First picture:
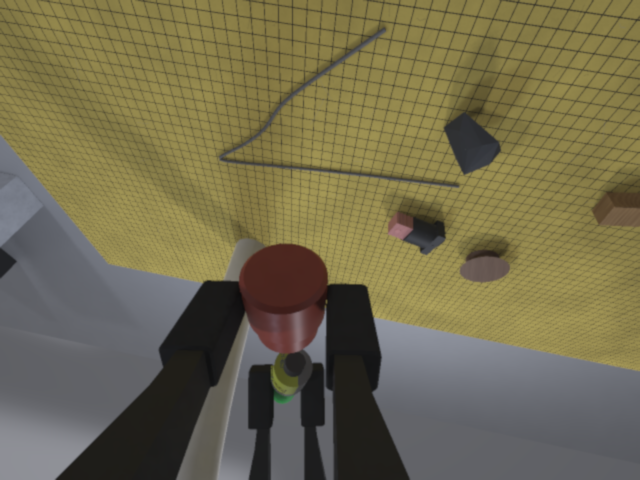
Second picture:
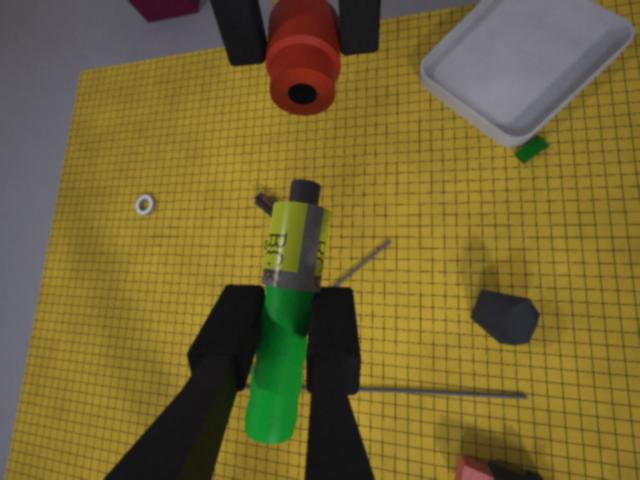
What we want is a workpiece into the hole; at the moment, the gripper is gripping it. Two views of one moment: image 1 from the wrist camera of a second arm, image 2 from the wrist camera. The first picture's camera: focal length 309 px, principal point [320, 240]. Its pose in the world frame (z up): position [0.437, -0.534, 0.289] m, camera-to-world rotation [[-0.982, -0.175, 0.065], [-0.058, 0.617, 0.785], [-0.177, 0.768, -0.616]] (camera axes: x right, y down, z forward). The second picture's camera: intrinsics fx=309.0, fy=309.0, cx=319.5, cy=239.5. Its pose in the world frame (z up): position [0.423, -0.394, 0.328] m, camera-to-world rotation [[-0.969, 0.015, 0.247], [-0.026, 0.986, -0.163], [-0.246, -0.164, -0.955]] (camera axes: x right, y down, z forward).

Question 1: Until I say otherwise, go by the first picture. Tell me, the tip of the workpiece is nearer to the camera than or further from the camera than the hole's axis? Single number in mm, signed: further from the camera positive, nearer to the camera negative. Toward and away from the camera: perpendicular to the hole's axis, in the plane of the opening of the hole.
-0.3
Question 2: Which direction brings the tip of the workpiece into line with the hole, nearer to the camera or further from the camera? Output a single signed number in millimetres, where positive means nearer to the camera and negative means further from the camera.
-0.3
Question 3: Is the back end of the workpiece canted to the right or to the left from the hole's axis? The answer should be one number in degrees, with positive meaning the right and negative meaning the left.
-7
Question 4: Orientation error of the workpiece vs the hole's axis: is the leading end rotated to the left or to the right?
Right
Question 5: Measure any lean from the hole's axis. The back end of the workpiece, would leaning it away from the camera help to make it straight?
No
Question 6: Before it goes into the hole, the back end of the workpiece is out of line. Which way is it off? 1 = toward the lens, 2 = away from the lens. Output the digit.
2
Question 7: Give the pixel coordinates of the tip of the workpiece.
[295, 361]
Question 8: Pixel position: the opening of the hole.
[287, 323]
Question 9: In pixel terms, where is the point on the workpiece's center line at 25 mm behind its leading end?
[288, 376]
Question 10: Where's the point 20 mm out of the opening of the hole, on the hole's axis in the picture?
[290, 352]
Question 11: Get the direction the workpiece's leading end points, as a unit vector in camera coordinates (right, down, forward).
[0.18, -0.57, -0.80]
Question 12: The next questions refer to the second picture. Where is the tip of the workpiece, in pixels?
[306, 183]
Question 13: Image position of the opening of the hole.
[302, 94]
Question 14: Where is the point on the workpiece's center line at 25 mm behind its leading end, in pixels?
[291, 283]
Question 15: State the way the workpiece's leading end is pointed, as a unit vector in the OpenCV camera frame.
[0.14, -0.98, 0.11]
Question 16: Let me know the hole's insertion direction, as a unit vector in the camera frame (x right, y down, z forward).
[0.01, -0.96, 0.26]
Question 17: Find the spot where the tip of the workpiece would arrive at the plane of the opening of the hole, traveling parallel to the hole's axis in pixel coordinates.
[308, 93]
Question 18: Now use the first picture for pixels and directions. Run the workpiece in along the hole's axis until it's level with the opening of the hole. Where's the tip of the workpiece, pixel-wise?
[293, 323]
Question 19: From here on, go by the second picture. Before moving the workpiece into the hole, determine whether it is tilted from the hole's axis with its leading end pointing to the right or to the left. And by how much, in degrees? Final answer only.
7° right
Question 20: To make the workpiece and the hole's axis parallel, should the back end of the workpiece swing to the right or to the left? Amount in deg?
7° right
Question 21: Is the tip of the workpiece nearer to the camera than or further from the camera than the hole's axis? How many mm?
0.3 mm nearer
